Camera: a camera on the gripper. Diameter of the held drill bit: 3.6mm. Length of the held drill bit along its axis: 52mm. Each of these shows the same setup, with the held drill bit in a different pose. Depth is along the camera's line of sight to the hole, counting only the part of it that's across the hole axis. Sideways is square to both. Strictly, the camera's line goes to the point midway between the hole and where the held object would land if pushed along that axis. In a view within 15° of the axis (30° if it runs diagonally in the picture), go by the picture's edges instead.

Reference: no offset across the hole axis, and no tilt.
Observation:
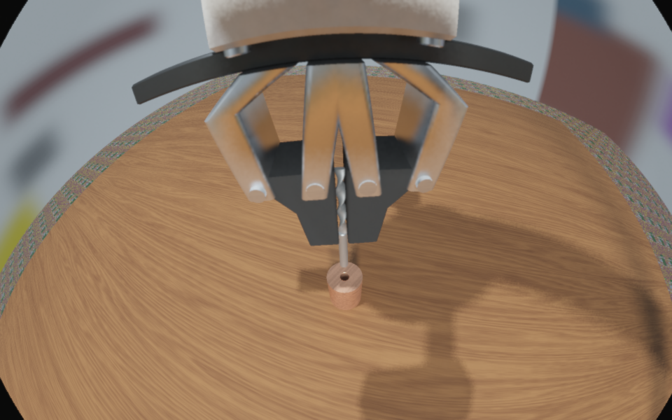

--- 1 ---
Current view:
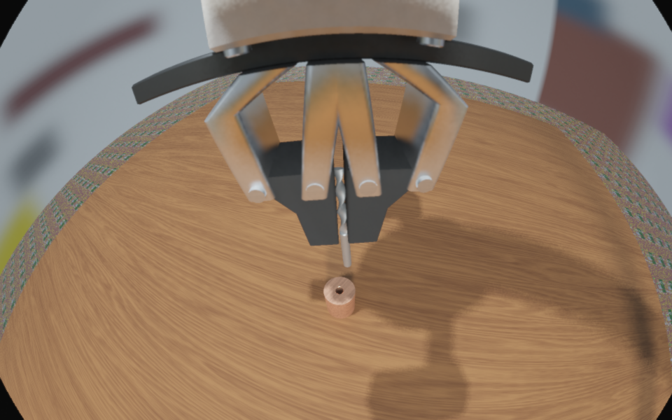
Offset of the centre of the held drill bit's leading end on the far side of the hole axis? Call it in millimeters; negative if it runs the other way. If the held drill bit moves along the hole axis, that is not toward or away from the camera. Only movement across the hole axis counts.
-1.3

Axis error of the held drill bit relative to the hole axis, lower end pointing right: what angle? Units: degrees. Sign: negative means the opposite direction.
2
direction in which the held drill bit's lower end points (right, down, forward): [0.08, 0.70, 0.71]

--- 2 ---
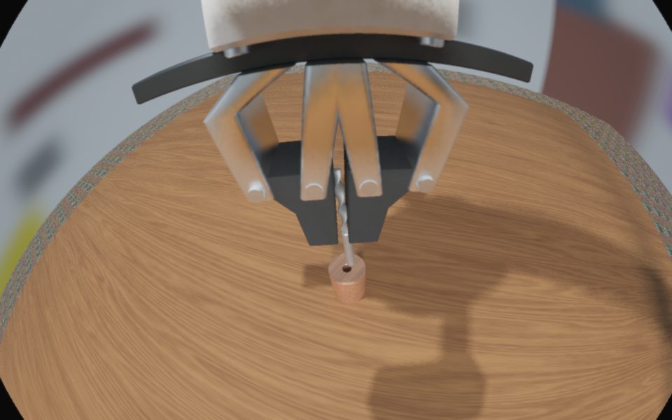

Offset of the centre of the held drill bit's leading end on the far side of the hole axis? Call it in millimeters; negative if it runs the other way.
-1.1

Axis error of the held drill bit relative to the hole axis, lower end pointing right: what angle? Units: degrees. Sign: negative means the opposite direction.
3
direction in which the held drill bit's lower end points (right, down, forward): [0.12, 0.69, 0.72]

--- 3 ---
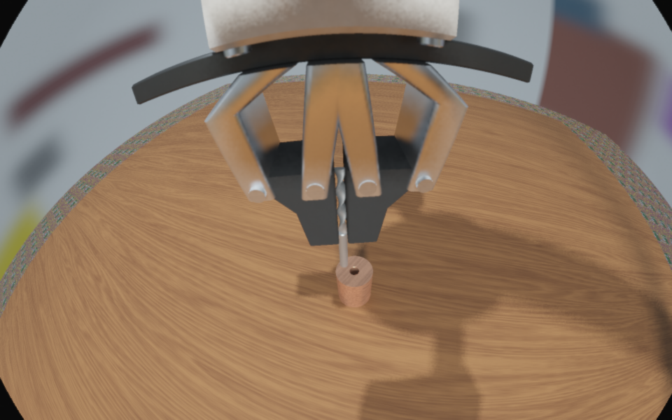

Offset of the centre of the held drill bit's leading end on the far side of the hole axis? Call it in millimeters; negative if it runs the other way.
-0.4

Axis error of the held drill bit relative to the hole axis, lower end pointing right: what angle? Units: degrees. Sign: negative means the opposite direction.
-1
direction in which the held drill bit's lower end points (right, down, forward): [0.04, 0.70, 0.71]

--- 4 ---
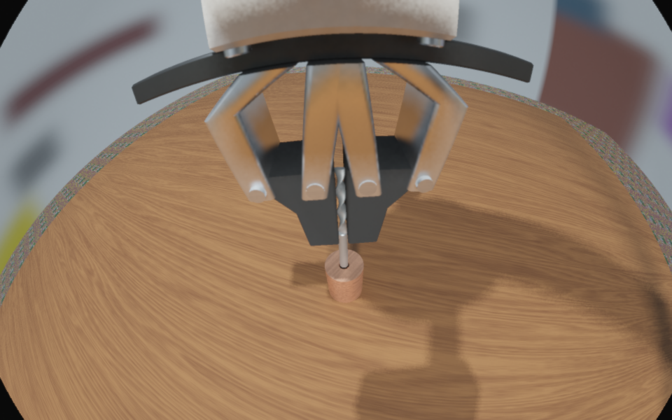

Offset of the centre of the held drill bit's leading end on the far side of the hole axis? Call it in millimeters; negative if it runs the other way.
0.0

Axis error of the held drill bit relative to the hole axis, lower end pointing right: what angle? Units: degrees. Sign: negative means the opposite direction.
0
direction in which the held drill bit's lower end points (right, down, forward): [0.04, 0.70, 0.71]

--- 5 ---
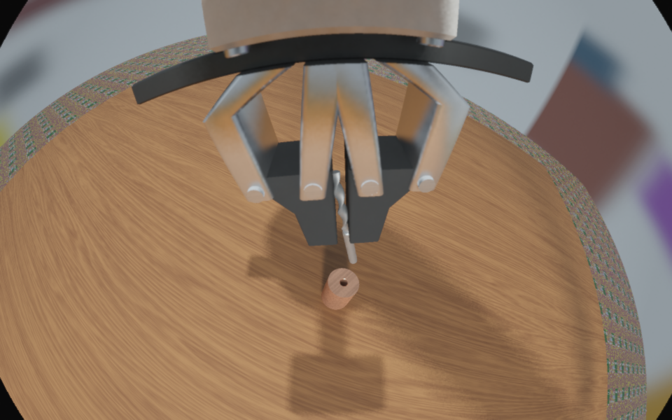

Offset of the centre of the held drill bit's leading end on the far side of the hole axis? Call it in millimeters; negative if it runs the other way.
-0.8

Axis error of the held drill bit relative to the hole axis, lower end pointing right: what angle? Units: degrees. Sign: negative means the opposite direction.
19
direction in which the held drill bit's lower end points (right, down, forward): [0.15, 0.65, 0.75]

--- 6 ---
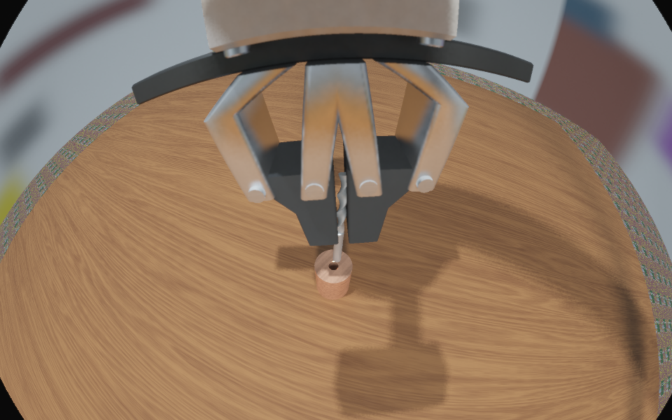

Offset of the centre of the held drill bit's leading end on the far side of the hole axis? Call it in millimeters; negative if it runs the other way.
2.2

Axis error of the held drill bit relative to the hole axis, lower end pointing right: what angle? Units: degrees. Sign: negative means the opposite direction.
-1
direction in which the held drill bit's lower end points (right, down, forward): [-0.05, 0.62, 0.78]

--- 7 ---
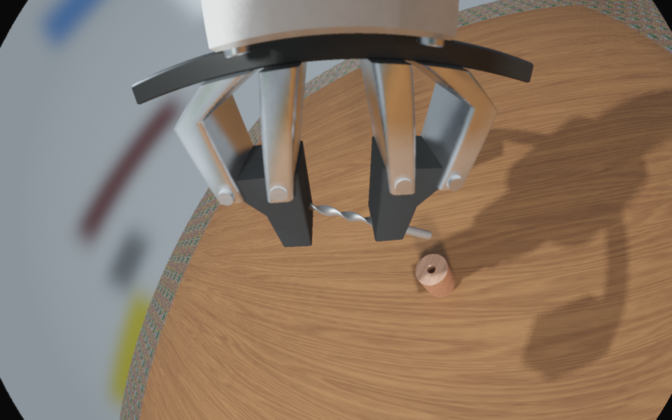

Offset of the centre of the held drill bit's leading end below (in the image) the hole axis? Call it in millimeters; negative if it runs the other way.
-1.3

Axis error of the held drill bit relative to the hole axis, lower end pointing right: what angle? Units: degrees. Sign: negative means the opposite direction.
34
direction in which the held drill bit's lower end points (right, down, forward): [0.93, 0.22, 0.30]
